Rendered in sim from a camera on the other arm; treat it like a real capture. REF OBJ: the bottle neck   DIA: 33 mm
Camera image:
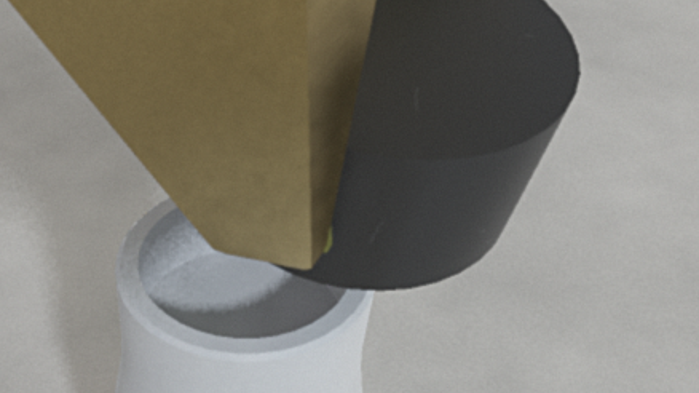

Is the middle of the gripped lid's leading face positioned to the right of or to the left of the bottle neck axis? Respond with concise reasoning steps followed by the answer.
Lower end at (351, 173), bottle neck at (243, 259)
Gap along the axis ≈ 10.8 mm
Pushed straight on, it lands at (340, 242)
Its miss has a component of 94.2 px to the right
Scale that way ≈ 7.96 px/mm
Offset = 94.2 / 7.96 = 11.8 mm
Answer: right

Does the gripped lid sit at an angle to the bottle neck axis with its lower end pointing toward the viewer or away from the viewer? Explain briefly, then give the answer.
Lower end at (351, 173)
10 mm back along its center line: (371, 105)
If it were straight, that would be at (363, 100)
The difference has a component of 4.0 px toward the viewer
At about 5.26 px/mm, that's 4.0 / 5.26 = 0.8 mm
Its top leans asin(0.8 / 10) = 5° that way, so its lower end points away from the viewer
Answer: away

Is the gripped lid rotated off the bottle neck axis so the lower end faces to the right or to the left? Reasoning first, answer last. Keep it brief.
Lower end at (351, 173)
10 mm back along its center line: (371, 105)
If it were straight, that would be at (363, 100)
The difference has a component of 9.2 px to the right
At about 9.39 px/mm, that's 9.2 / 9.39 = 1.0 mm
Its top leans asin(1.0 / 10) = 6° that way, so its lower end points to the left
Answer: left

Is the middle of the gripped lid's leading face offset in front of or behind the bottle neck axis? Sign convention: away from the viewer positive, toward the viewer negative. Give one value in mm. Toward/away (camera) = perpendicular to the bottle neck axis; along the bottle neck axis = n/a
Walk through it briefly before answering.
Lower end at (351, 173), bottle neck at (243, 259)
Gap along the axis ≈ 10.8 mm
Pushed straight on, it lands at (340, 242)
Its miss has a component of 24.9 px away from the viewer
Scale that way ≈ 5.36 px/mm
Offset = 24.9 / 5.36 = 4.6 mm
Answer: 4.6

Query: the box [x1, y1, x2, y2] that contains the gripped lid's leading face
[198, 76, 508, 292]

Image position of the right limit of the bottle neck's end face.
(371, 269)

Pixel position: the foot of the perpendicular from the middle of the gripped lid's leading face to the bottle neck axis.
(247, 192)
